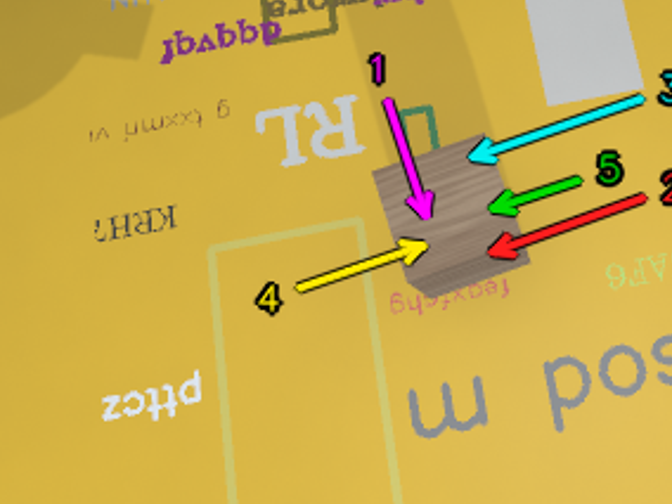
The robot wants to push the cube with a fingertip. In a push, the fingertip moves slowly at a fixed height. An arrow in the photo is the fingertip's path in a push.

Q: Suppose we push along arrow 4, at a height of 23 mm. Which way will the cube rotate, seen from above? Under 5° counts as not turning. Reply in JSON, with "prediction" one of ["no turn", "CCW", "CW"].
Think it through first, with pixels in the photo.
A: The push goes from (299, 288) to (422, 245).
In the photo, it goes mostly right.
The center of mass is at (456, 220). Projected to the push's height, it's at (451, 211).
The push's line passes below the center of mass.
Pushing right, below the center of mass, turns it counterclockwise.
Answer: {"prediction": "CCW"}
